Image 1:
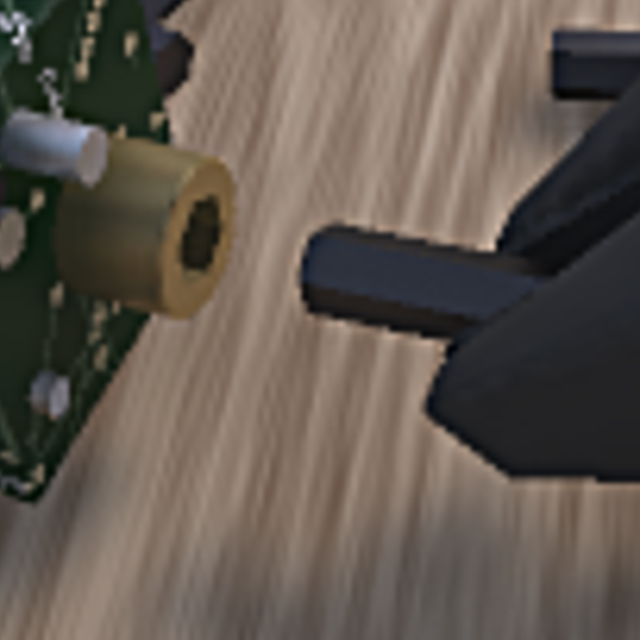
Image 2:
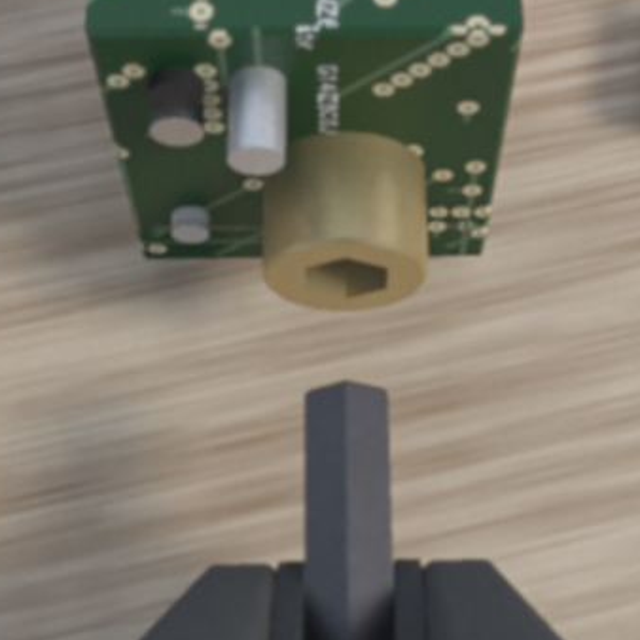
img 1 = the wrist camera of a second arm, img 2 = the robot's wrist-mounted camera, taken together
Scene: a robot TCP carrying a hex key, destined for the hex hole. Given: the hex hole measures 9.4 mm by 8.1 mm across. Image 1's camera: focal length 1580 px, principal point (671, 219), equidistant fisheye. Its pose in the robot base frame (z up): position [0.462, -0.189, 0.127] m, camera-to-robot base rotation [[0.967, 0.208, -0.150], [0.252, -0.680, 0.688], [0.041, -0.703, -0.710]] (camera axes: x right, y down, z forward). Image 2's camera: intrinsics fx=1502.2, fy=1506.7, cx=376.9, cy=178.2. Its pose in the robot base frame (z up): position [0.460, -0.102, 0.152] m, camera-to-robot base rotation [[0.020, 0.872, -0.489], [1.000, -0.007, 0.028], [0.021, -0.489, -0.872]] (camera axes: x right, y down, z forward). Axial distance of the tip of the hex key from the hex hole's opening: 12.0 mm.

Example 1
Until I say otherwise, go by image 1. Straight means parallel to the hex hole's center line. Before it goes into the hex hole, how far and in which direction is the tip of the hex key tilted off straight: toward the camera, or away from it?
2° away from the camera
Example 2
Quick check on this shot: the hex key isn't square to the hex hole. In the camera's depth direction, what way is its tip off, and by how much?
Away from the camera, 2°
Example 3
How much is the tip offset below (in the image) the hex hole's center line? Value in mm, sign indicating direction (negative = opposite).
0.0
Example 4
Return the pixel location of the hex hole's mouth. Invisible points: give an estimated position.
(200, 239)
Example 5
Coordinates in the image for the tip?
(314, 266)
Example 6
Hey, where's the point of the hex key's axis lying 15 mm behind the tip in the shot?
(465, 296)
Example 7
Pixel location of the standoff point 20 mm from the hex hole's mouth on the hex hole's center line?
(394, 285)
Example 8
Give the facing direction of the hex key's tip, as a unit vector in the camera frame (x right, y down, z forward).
[-0.97, -0.17, 0.18]
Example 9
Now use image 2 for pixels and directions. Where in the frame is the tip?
(346, 396)
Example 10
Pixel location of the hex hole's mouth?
(345, 278)
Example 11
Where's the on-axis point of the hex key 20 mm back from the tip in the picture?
(349, 614)
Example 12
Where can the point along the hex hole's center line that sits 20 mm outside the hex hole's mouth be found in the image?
(347, 481)
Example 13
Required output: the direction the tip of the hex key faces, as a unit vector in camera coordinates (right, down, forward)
[-0.02, -0.85, 0.53]
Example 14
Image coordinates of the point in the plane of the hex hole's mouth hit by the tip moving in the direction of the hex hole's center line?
(345, 278)
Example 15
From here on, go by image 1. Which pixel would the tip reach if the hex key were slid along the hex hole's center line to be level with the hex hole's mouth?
(200, 239)
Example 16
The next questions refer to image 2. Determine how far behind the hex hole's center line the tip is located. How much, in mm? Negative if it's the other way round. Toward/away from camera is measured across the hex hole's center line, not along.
0.0
